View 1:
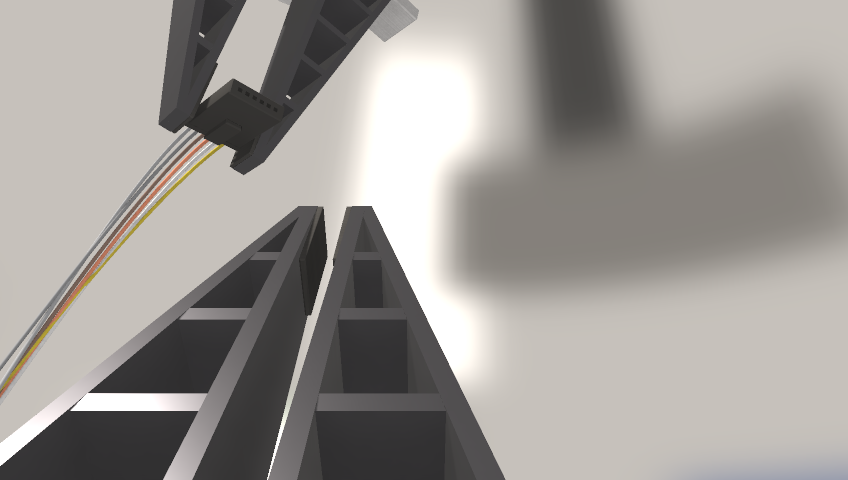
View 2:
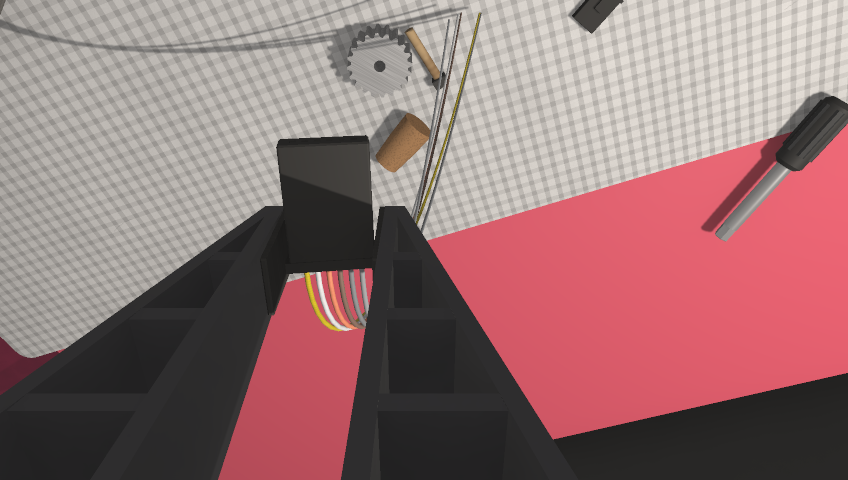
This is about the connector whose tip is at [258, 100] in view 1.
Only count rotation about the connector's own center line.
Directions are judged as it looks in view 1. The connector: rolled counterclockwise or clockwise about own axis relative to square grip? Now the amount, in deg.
Counterclockwise, 7°
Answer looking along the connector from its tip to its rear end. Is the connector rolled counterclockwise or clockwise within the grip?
Counterclockwise
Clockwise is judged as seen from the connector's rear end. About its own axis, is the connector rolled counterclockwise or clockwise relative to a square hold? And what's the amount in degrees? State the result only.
Clockwise, 7°
